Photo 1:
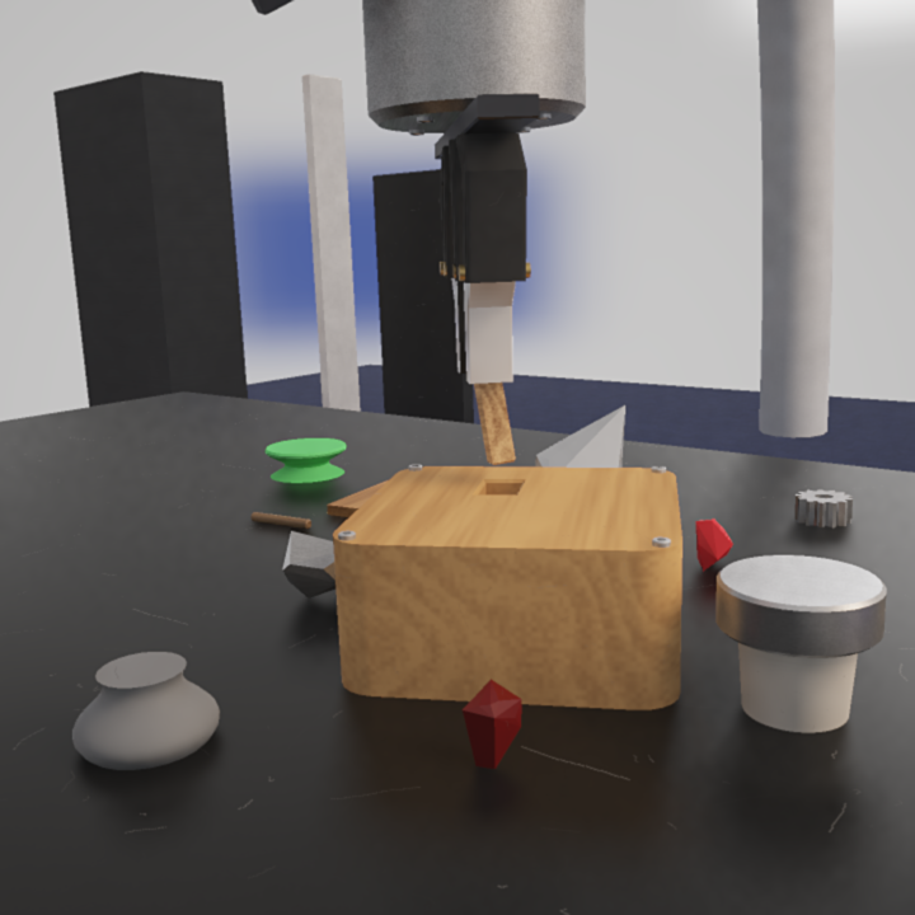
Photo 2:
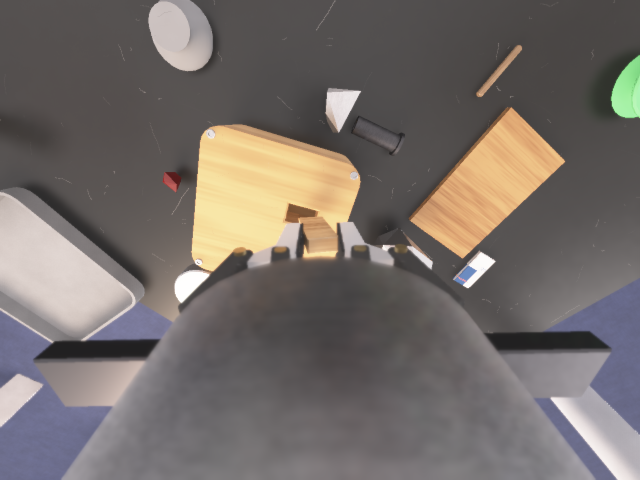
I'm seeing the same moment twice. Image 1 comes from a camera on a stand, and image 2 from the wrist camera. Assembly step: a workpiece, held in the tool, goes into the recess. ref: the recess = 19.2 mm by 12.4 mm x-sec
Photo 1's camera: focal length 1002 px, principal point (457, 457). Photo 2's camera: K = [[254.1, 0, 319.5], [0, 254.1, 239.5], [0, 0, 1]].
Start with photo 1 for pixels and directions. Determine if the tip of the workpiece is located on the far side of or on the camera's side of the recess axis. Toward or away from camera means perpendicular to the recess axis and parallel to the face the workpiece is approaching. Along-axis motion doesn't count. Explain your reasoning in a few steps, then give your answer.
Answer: Photo 1: tip at (501, 462), recess at (499, 486)
Photo 2: tip at (310, 222), recess at (301, 216)
Let g be the gap along the axis, d the offset away from photo 1's camera, and s the offset to the right in photo 1
s ≈ 0.7 mm
In photo 1 it looks 8.0 mm out along the axis: 0.97 g + 0.24 d = 8.0
In photo 2 it looks 6.1 mm across the axis (right is positive): 1.0 d + 0.06 s = 6.1
Solving: g = 6.7 mm, d = 6.1 mm
Answer: far side
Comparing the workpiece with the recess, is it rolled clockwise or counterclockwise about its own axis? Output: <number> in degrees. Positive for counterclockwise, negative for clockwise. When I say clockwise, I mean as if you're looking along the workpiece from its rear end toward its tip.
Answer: 17
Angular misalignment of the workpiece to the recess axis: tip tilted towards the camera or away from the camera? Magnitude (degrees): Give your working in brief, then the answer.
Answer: If it were straight, the workpiece would be seen about 77° from end-on
It's seen about 86° from end-on
Its rear end leans 86 - 77 = 9° away from the camera, so its tip points towards the camera
Answer: 9° towards
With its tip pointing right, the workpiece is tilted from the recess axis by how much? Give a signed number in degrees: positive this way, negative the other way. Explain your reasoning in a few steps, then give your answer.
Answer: Tip at (501, 462)
20 mm back along its center line: (491, 402)
If it were straight, that would be at (500, 402)
The difference has a component of 8.9 px left
At about 3.07 px/mm, that's 8.9 / 3.07 = 2.9 mm
Its rear end leans asin(2.9 / 20) = 8° that way, so its tip points right
Answer: 8
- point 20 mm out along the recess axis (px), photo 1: (498, 426)
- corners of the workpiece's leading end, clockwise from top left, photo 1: (489, 463), (507, 459), (513, 461), (494, 465)
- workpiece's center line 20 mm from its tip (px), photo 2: (315, 231)
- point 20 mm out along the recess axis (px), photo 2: (299, 228)
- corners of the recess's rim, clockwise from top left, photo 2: (288, 203), (318, 211), (313, 229), (284, 221)
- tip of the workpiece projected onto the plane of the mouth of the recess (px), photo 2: (310, 218)
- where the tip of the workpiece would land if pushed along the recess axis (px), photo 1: (502, 482)
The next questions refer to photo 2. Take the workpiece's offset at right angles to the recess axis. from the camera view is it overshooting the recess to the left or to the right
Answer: to the right
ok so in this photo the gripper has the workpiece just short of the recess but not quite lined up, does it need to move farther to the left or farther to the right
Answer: farther to the left
